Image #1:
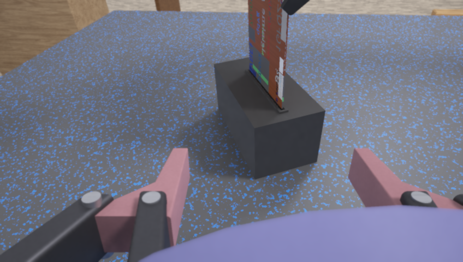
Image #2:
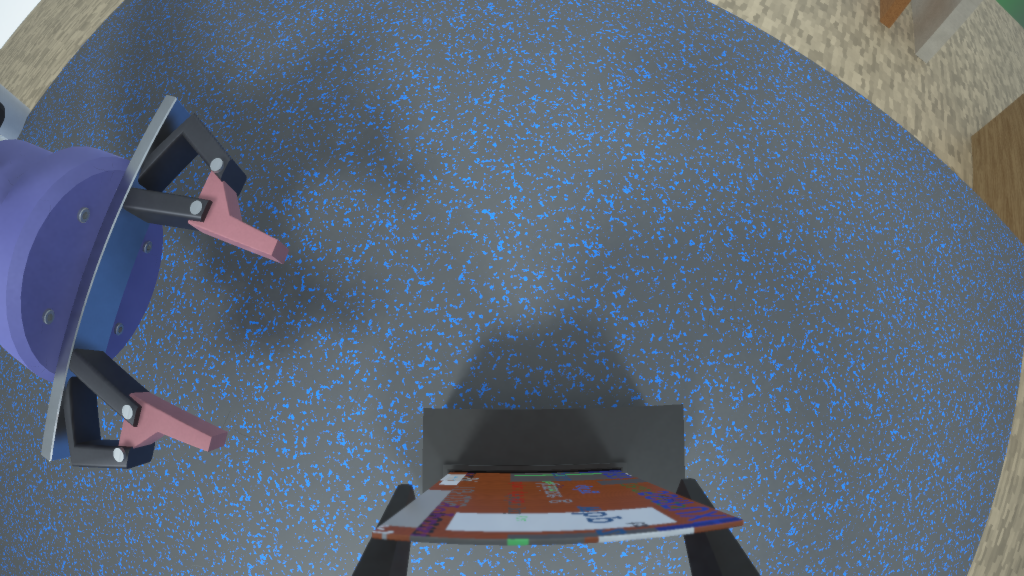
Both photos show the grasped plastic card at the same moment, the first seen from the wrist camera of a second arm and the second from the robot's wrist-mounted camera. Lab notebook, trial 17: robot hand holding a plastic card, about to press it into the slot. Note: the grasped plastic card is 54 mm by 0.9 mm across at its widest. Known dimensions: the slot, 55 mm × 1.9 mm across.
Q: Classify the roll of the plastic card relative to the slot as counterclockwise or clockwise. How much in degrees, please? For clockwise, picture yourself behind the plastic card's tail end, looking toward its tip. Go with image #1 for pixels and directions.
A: 0°
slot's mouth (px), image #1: (264, 87)
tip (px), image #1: (264, 87)
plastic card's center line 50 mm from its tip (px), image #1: (265, 7)
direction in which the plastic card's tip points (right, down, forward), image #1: [0.06, 0.78, 0.62]
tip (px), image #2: (535, 474)
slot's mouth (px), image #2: (535, 474)
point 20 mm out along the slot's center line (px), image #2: (539, 482)
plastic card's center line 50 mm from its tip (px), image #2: (546, 500)
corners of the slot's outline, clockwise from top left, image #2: (450, 470), (619, 468), (619, 474), (450, 476)
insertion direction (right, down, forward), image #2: [0.00, 0.28, 0.96]
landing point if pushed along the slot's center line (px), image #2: (535, 474)
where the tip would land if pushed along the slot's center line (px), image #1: (264, 87)
